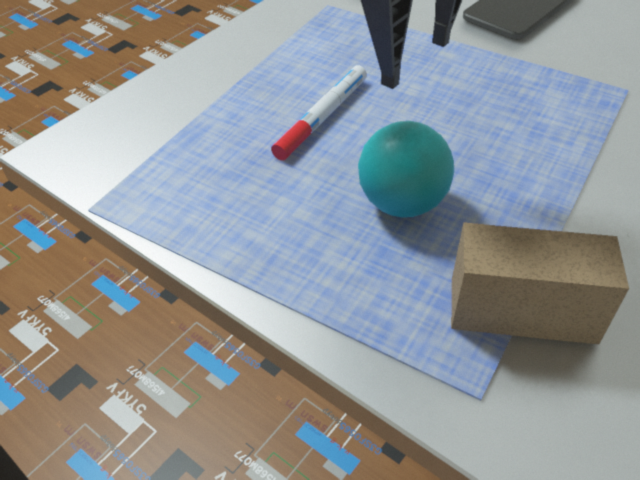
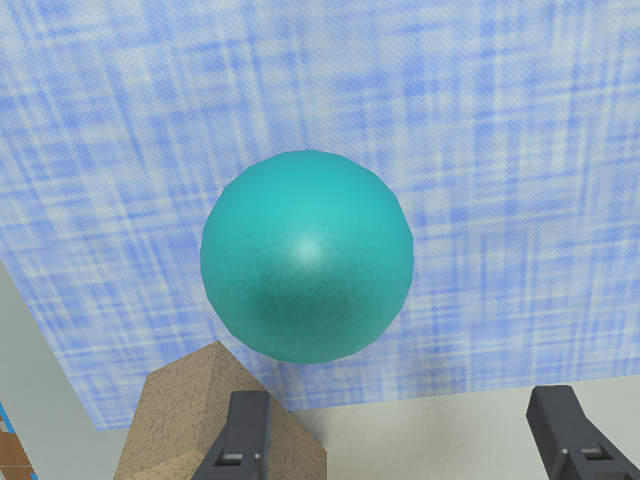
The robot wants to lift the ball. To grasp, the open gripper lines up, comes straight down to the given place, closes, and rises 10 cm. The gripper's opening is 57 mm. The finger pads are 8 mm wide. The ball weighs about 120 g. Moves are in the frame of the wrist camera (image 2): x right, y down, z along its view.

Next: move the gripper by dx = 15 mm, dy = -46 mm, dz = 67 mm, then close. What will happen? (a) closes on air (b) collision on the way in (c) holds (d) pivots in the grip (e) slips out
b

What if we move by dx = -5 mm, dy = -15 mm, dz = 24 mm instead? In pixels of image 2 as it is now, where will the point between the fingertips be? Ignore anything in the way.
(366, 320)

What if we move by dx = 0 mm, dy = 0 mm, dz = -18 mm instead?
(412, 429)

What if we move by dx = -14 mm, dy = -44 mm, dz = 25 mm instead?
(334, 210)

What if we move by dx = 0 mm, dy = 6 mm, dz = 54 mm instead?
(376, 374)
